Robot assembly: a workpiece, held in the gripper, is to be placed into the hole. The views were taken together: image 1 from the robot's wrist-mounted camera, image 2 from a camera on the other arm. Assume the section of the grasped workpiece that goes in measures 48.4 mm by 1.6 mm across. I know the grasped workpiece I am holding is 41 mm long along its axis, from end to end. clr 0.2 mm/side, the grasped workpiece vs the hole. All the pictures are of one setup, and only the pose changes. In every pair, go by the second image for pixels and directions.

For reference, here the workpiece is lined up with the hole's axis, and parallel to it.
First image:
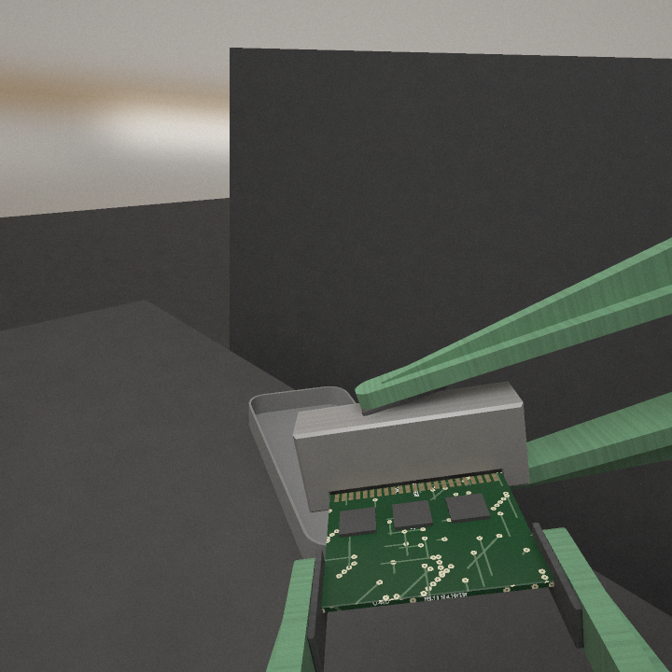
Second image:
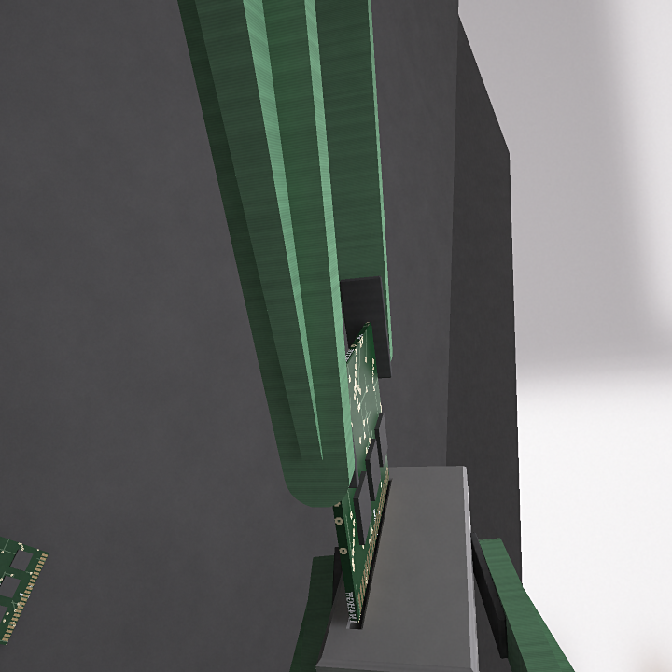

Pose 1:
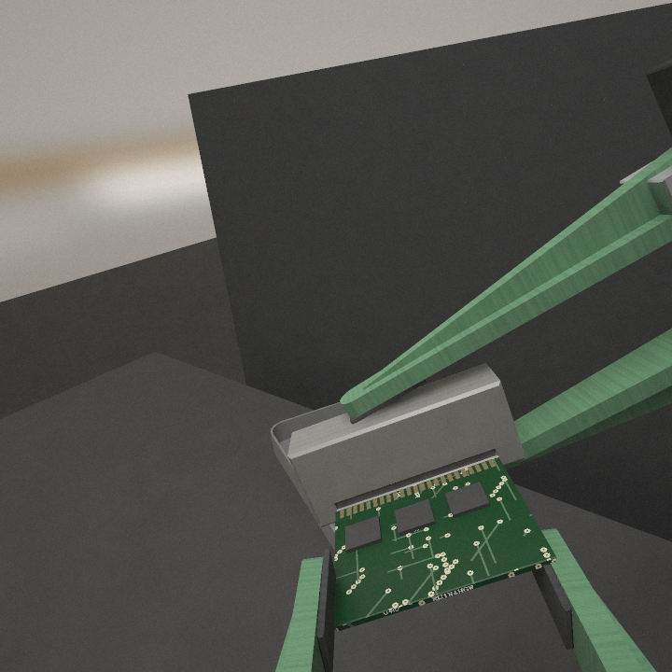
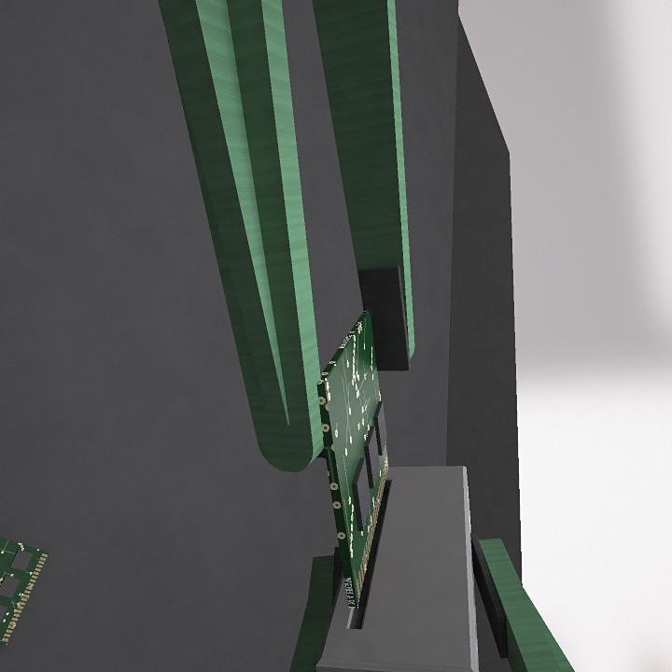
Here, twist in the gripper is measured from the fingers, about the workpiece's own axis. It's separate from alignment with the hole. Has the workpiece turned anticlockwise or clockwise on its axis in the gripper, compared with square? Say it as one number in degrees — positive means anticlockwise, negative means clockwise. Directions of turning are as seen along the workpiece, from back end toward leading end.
12

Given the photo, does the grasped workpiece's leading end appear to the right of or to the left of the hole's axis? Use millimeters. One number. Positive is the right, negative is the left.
0.1
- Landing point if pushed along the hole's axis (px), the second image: [374, 538]
